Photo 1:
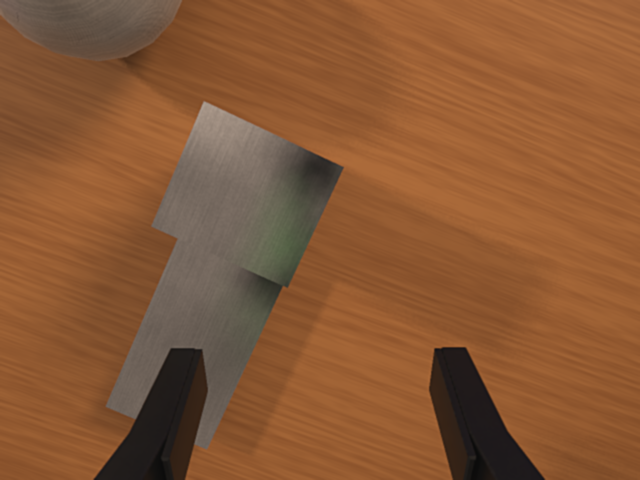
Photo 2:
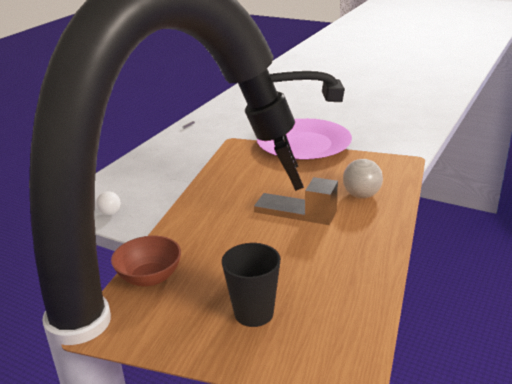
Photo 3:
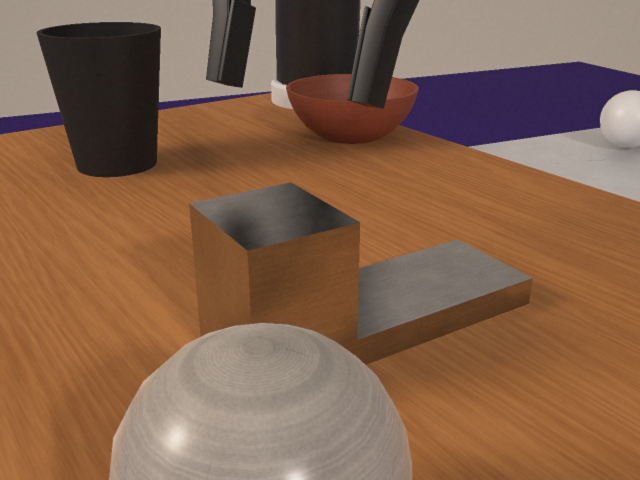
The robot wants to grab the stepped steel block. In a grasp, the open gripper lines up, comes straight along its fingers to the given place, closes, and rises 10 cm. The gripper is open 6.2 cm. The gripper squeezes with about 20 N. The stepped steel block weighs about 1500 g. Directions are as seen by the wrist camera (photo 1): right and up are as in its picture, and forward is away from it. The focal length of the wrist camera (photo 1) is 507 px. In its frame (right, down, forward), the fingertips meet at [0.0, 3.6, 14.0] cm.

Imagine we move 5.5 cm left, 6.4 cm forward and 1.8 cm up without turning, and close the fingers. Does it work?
No.

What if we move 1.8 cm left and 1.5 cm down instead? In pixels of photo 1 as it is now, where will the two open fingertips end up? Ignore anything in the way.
[141, 423] and [367, 422]

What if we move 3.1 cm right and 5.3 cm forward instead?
[318, 333] and [482, 333]

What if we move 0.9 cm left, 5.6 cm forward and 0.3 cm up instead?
[215, 323] and [377, 323]

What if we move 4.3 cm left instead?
[49, 369] and [275, 368]
